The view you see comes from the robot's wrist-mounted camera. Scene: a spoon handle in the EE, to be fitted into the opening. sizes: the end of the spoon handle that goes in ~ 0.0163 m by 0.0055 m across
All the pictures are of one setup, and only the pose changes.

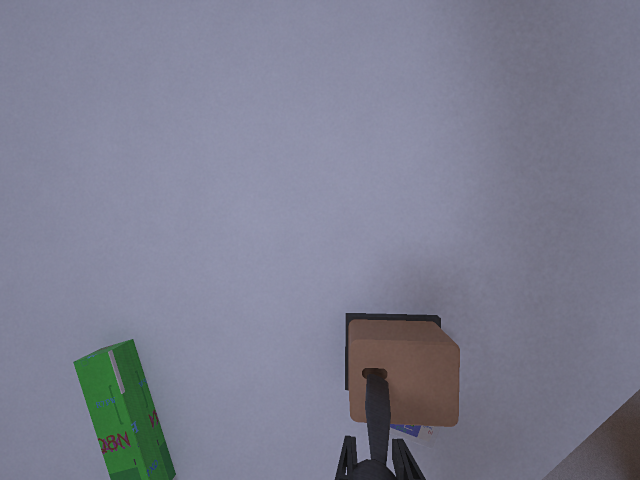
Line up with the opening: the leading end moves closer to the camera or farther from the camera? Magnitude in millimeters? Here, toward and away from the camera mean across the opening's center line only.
2 mm closer
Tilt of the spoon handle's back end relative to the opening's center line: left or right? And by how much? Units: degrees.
6.4 degrees left
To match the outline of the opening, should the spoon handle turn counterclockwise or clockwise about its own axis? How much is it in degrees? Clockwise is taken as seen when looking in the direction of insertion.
19.3 degrees counterclockwise
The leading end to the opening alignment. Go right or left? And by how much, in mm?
1 mm left
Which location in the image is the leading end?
(377, 378)
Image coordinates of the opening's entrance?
(374, 373)
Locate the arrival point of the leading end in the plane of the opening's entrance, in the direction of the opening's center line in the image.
(376, 375)
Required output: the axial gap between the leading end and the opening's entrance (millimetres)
3

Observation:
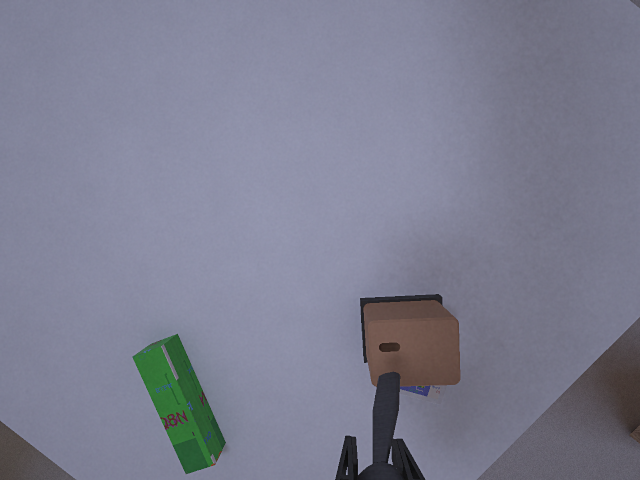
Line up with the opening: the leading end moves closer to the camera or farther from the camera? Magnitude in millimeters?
7 mm farther
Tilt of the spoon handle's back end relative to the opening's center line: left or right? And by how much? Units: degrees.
11.6 degrees left
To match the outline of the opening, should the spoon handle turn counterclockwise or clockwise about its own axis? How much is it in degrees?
16.5 degrees clockwise
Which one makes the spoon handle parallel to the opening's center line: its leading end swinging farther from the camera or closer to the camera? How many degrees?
4.9 degrees closer
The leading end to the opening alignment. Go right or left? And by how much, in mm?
7 mm right
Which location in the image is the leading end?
(389, 374)
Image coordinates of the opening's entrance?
(389, 347)
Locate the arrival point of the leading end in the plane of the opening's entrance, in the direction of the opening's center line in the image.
(379, 342)
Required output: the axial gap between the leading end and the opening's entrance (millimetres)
53

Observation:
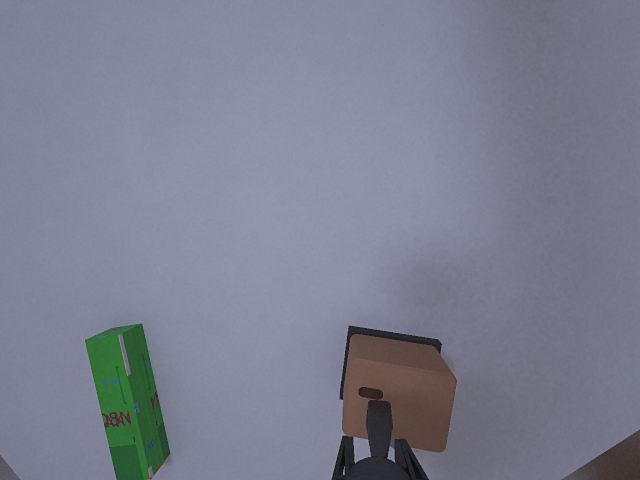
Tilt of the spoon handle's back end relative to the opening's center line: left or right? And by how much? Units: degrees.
3.3 degrees left
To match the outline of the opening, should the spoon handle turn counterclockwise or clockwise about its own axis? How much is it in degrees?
8.5 degrees clockwise
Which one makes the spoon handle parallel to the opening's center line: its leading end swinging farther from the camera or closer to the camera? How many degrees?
16.4 degrees closer
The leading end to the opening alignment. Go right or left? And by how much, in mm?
5 mm left
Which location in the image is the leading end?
(379, 402)
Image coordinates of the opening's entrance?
(370, 393)
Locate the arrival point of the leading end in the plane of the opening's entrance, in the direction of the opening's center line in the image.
(377, 393)
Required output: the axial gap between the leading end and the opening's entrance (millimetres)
12

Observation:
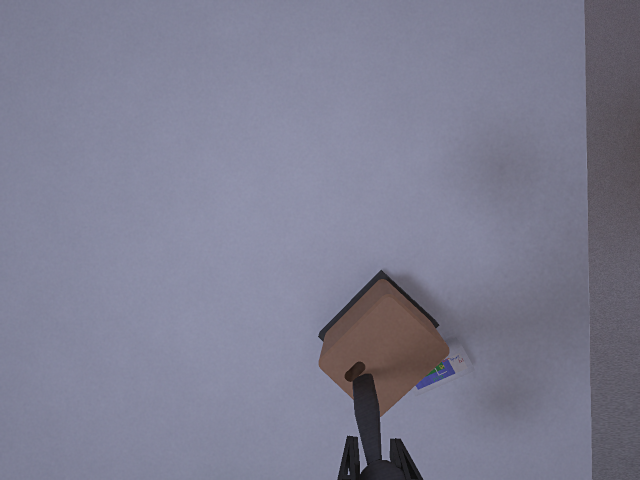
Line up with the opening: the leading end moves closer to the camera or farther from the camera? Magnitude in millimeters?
2 mm closer
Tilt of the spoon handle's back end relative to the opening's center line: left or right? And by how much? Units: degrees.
2.9 degrees right
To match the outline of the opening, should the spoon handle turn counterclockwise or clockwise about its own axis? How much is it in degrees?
20.5 degrees counterclockwise
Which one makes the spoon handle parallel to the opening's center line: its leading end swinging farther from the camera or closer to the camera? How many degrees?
3.1 degrees closer
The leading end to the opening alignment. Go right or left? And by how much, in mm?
5 mm left
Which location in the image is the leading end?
(362, 377)
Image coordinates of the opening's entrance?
(354, 371)
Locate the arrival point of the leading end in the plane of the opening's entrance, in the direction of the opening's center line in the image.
(362, 374)
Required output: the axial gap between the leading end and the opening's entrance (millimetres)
4

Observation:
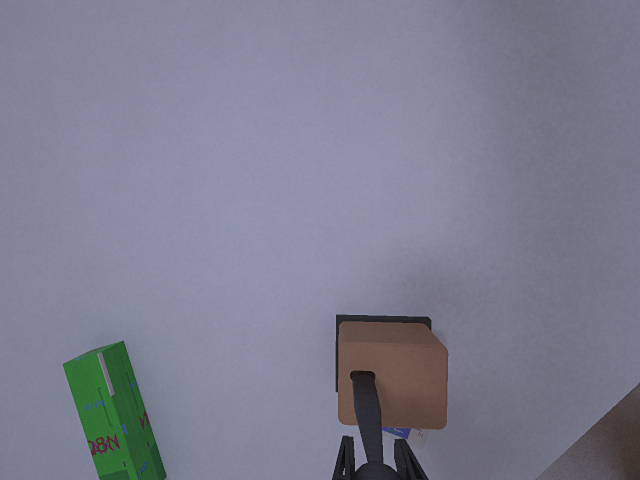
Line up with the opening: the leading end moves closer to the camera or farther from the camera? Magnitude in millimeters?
0 mm
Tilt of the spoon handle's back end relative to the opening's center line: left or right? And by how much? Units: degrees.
0.0 degrees
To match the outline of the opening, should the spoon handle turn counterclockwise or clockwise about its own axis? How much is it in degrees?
0.0 degrees
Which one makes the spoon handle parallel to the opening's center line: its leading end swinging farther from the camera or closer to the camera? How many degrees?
0.0 degrees
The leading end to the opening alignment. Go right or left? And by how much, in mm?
0 mm
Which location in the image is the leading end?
(362, 377)
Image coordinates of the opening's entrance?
(362, 376)
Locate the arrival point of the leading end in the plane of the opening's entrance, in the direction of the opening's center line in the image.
(362, 376)
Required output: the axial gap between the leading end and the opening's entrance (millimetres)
1

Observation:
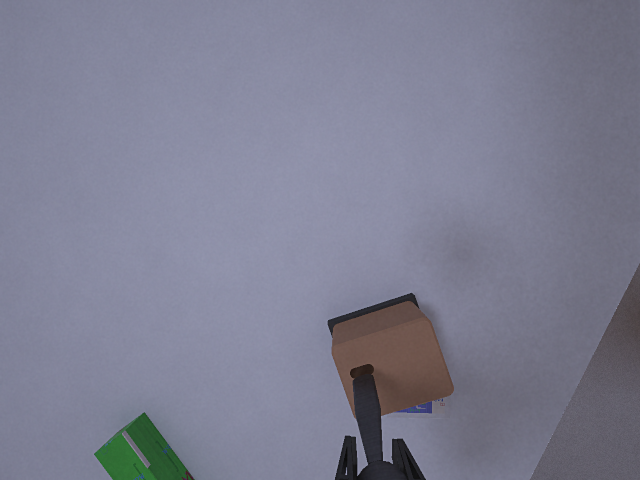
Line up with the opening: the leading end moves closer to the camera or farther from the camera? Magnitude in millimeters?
0 mm
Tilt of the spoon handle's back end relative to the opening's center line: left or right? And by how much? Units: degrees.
0.0 degrees
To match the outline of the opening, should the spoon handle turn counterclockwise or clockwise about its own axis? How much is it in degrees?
0.0 degrees
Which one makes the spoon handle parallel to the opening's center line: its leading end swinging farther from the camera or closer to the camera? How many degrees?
0.7 degrees closer
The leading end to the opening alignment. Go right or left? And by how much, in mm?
0 mm
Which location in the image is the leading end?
(362, 377)
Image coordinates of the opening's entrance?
(361, 371)
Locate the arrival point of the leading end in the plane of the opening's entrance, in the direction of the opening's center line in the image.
(361, 371)
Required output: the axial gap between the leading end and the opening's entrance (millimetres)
9
